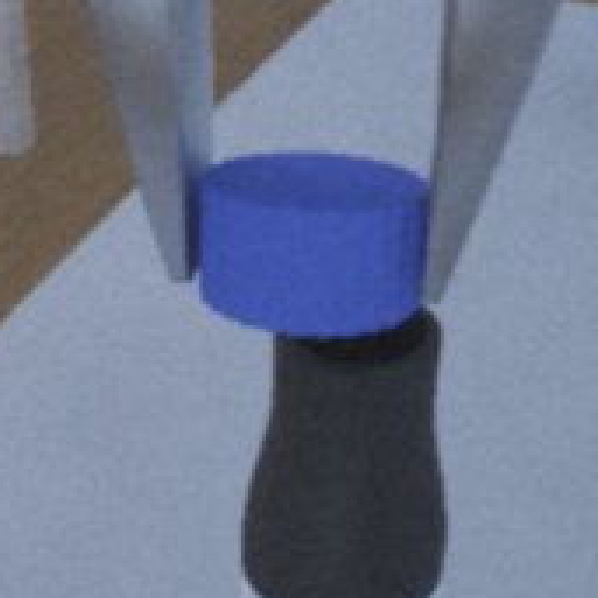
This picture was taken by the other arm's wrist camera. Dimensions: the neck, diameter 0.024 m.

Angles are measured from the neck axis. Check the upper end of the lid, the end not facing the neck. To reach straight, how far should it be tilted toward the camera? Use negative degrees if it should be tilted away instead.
9.3°
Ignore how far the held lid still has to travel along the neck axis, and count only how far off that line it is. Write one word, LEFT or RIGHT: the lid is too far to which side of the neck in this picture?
LEFT
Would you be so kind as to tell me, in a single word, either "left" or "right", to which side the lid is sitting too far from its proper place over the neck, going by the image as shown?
left
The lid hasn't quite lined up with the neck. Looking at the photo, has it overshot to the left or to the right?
It has overshot to the left.
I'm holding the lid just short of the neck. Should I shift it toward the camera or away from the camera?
I should shift it away from the camera.
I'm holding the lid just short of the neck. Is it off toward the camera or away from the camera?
It's off toward the camera.
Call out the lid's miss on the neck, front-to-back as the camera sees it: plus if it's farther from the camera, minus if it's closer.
-5.9 mm
